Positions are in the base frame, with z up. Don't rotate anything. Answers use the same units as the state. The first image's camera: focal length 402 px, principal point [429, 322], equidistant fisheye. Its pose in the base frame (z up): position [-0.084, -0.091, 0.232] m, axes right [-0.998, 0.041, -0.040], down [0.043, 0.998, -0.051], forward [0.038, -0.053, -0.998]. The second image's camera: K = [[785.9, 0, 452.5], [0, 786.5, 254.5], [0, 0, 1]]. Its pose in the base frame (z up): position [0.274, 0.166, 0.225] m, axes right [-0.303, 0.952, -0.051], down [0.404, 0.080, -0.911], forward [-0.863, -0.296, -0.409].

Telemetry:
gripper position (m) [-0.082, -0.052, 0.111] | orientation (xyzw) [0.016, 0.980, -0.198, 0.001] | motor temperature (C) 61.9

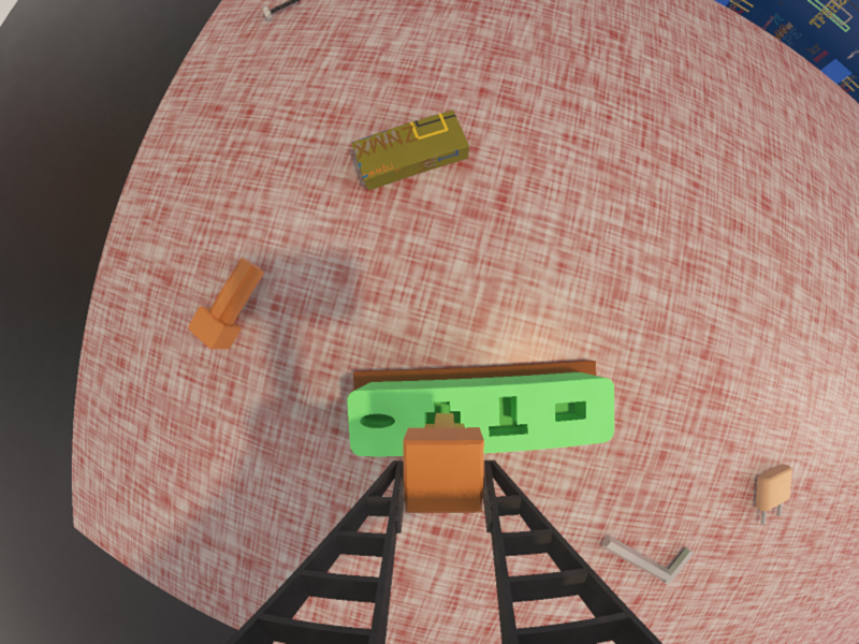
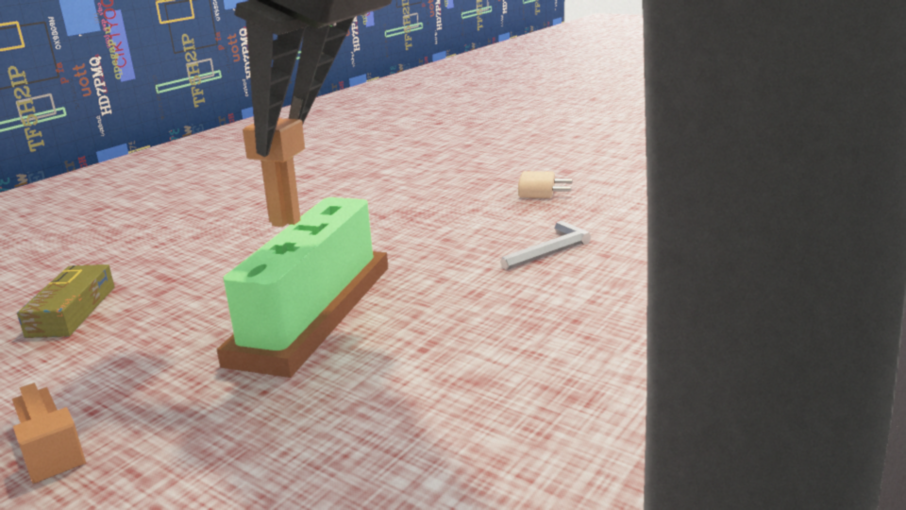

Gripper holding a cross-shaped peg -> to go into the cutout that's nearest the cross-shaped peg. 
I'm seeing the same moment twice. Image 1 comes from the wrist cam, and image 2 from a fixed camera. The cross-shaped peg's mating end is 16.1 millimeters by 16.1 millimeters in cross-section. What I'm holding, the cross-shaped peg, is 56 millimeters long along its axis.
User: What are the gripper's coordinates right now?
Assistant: [-0.082, -0.052, 0.111]
